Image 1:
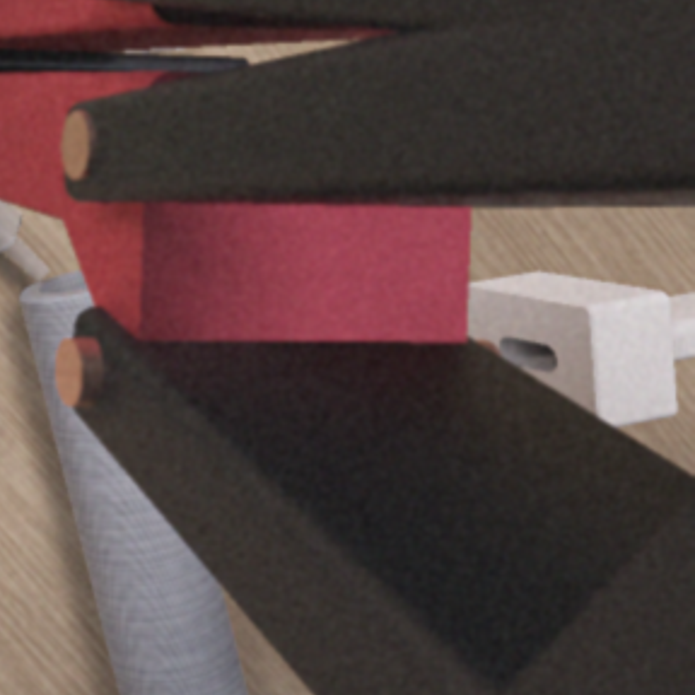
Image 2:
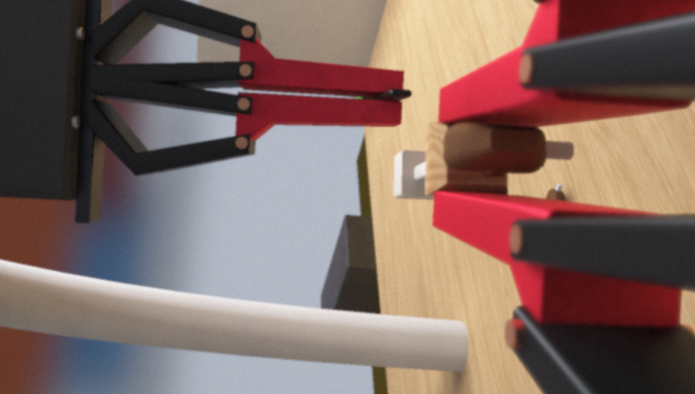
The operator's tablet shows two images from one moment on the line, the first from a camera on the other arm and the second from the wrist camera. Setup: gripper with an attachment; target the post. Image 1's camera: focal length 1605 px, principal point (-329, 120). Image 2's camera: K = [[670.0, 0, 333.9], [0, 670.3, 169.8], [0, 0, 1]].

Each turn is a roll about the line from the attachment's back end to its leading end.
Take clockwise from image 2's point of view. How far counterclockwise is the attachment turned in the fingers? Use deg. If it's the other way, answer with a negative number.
0
